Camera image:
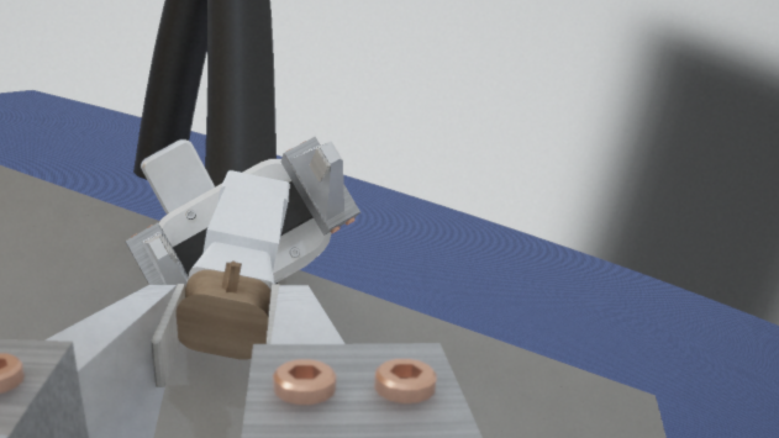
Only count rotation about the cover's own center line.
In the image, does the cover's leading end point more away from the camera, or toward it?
Away
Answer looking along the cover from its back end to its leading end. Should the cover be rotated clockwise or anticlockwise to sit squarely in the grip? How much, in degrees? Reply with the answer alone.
Anticlockwise, 12 degrees
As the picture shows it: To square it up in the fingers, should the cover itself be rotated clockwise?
No
